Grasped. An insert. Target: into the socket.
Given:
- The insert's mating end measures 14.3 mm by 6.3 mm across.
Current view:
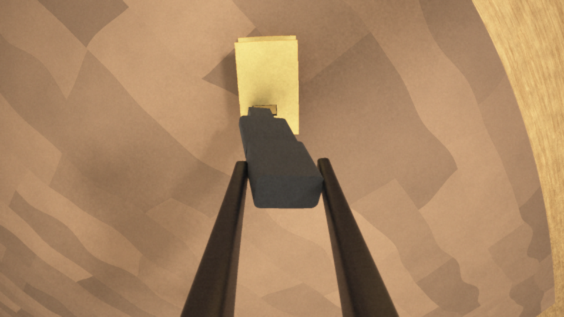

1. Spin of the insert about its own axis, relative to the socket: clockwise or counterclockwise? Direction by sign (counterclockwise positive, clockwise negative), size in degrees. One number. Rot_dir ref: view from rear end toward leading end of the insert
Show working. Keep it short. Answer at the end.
Across its leading end, its midline runs from [248, 111] to [268, 112]
Matched to the socket, that would run from [248, 112] to [268, 110]
So it's rolled about 12° clockwise
So: -12

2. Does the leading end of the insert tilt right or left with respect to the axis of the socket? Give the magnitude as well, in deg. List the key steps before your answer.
Leading end at [258, 111]
50 mm back along its center line: [271, 146]
If it were straight, that would be at [253, 148]
The difference has a component of 17.9 px right
At about 1.94 px/mm, that's 17.9 / 1.94 = 9.2 mm
Its rear end leans asin(9.2 / 50) = 11° that way, so its leading end points left
So: 11° left

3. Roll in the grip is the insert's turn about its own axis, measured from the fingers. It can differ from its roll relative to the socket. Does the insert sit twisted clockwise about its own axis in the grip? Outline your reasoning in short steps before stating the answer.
Across its leading end, its midline runs from [248, 111] to [268, 112]
Square in the fingers, that would run from [248, 112] to [268, 110]
So it's rolled about 12° clockwise
So: yes

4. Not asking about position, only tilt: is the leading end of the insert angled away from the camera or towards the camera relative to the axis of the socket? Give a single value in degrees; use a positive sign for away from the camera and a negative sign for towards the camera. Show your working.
Leading end at [258, 111]
50 mm back along its center line: [271, 146]
If it were straight, that would be at [253, 148]
The difference has a component of 2.4 px towards the camera
At about 1.7 px/mm, that's 2.4 / 1.7 = 1.4 mm
Its rear end leans asin(1.4 / 50) = 2° that way, so its leading end points away from the camera
So: 2

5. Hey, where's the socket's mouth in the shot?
[264, 110]

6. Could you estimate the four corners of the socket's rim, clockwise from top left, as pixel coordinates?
[253, 106], [276, 105], [276, 115], [253, 116]

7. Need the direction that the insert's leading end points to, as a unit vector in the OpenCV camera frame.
[-0.20, -0.49, 0.85]

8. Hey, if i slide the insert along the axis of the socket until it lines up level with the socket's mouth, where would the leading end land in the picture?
[258, 110]
